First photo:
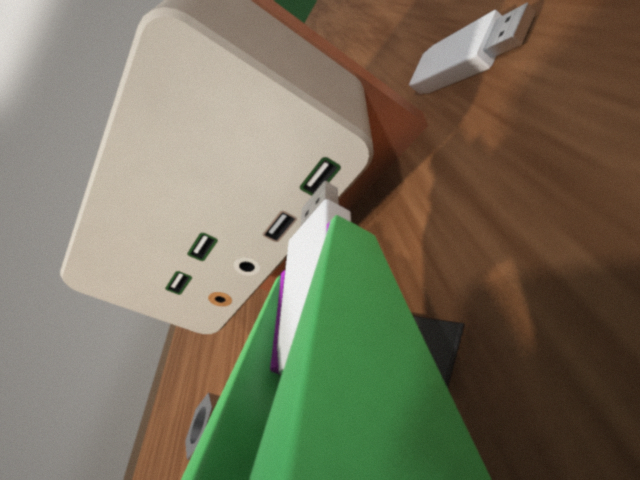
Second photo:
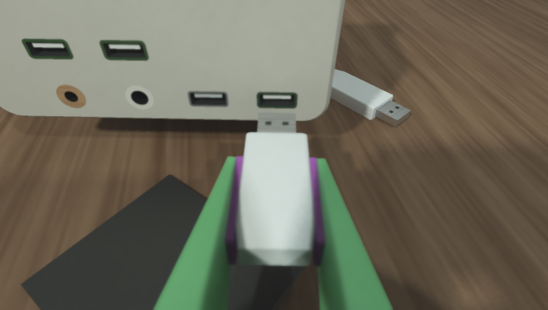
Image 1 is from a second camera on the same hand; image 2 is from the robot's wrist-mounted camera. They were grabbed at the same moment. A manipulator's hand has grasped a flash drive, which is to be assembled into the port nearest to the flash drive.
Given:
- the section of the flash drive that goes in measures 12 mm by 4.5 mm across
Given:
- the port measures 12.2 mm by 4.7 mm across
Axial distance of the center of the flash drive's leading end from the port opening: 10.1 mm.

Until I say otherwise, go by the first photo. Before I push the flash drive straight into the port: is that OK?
Yes. It's lined up and straight, so slide it straight in.
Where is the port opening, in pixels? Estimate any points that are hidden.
x=319, y=177
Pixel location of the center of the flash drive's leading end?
x=319, y=198
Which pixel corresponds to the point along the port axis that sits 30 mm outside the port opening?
x=317, y=247
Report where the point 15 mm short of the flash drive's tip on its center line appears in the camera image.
x=318, y=234
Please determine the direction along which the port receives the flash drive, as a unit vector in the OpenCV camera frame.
[0.02, -0.69, 0.72]
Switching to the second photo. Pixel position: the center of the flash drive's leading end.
x=276, y=118
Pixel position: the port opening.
x=277, y=100
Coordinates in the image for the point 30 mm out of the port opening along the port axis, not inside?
x=276, y=160
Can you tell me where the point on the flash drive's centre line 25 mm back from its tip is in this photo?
x=276, y=173
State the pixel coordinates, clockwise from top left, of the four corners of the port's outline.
x=259, y=94, x=294, y=94, x=294, y=106, x=259, y=105
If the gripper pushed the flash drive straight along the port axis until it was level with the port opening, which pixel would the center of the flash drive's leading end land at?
x=277, y=100
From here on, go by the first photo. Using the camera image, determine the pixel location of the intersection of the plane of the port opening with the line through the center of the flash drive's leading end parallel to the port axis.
x=320, y=177
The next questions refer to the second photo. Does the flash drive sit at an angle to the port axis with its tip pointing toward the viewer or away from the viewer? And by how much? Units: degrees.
0°
